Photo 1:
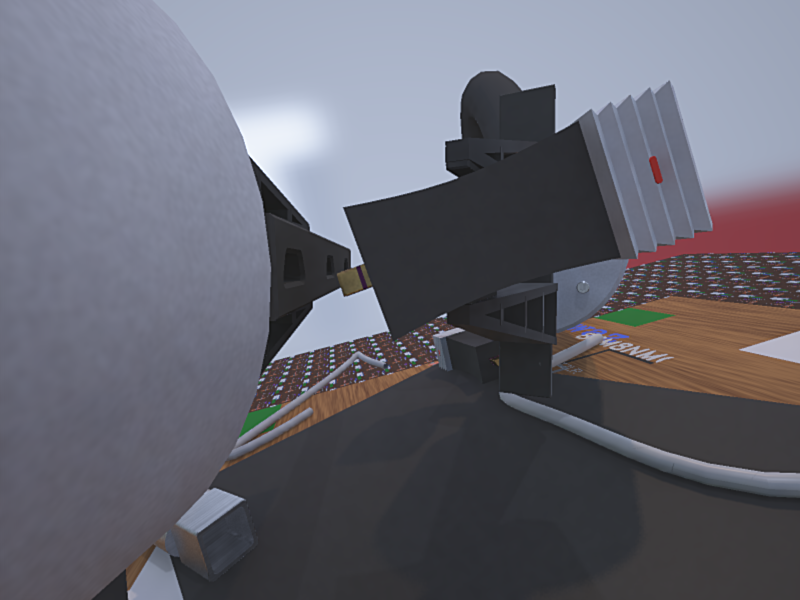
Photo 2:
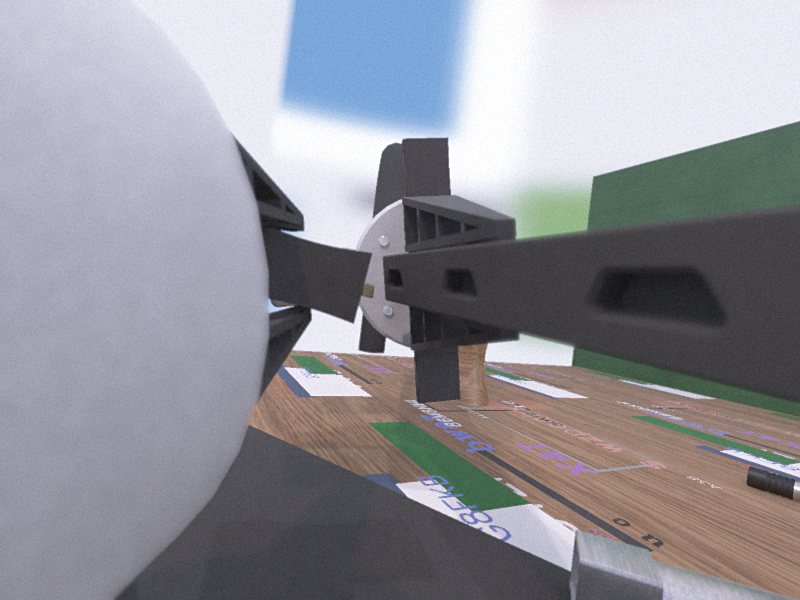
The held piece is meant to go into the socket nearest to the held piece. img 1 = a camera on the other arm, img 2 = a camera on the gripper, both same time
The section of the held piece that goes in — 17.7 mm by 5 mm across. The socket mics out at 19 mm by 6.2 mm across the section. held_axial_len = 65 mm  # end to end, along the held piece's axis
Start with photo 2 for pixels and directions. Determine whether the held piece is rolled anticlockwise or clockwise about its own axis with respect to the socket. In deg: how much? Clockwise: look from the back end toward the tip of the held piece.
0°
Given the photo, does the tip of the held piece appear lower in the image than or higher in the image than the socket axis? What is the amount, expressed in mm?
3.7 mm lower
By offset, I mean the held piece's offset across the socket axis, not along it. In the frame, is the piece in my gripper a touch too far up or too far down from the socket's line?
down
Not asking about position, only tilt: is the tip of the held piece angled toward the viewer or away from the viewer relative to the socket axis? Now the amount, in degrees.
1° away
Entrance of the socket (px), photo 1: (295, 267)
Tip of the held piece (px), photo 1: (343, 283)
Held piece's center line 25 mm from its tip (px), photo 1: (452, 243)
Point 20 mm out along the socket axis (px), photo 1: (388, 265)
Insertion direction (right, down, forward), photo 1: [-1.00, 0.02, -0.03]
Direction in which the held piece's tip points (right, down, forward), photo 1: [-0.94, 0.35, -0.01]
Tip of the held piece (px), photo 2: (368, 290)
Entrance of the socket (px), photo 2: (394, 279)
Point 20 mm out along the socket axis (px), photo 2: (343, 283)
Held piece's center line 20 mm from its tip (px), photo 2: (317, 277)
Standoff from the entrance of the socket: 10.4 mm
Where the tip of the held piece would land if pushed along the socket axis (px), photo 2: (394, 288)
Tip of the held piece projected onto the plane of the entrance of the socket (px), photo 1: (295, 284)
